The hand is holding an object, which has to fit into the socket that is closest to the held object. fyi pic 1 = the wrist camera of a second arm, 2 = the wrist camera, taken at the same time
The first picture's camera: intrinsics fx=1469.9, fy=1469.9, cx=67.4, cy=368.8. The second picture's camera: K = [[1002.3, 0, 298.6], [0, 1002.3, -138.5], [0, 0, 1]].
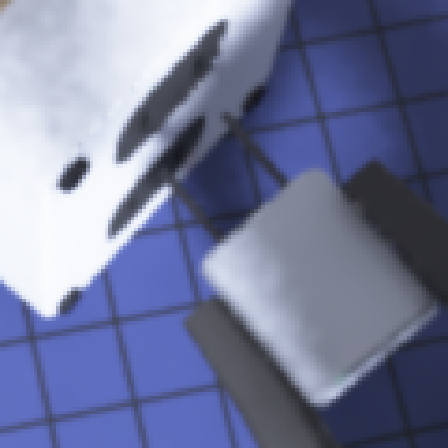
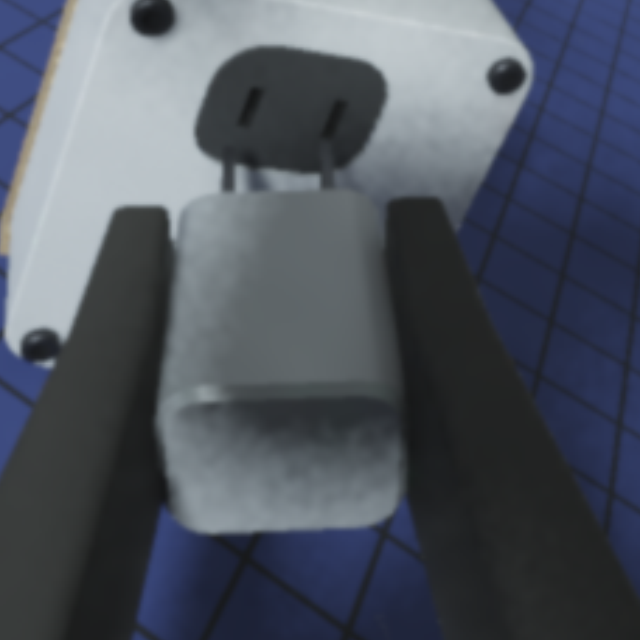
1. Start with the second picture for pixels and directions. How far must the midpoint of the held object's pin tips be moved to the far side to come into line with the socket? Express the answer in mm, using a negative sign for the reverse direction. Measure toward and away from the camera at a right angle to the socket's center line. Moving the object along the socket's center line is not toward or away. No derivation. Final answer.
-0.3
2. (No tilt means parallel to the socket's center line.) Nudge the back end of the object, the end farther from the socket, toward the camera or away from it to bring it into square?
Away from it
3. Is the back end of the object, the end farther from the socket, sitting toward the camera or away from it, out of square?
Toward the camera
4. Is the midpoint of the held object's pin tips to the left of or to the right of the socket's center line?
left
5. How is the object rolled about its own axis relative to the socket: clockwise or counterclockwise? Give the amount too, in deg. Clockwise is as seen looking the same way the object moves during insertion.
counterclockwise, 20 deg
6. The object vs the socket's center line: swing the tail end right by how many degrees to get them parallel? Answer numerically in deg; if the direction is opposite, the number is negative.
9
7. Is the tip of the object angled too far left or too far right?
Too far right
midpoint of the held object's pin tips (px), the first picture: (194,144)
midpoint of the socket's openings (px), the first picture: (171,93)
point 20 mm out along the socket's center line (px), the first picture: (272,173)
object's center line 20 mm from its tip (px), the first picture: (277,241)
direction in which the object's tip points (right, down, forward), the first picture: [-0.62, -0.77, 0.19]
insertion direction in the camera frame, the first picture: [-0.75, -0.64, 0.16]
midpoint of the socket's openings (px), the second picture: (293,113)
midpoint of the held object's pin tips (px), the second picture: (277,161)
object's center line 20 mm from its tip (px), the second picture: (279,276)
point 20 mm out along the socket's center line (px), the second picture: (327,219)
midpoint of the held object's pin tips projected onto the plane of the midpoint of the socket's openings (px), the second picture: (266,124)
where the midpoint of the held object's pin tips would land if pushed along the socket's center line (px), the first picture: (156,114)
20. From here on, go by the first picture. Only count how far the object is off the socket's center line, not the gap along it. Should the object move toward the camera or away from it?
toward
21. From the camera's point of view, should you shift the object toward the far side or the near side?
The near side
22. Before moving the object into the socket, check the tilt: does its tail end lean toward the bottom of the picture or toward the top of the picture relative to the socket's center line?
down
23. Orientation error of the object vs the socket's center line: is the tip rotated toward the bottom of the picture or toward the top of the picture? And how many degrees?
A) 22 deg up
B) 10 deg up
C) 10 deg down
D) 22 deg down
B
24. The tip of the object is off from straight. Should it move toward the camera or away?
toward
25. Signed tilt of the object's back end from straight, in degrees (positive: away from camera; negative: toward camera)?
-4°
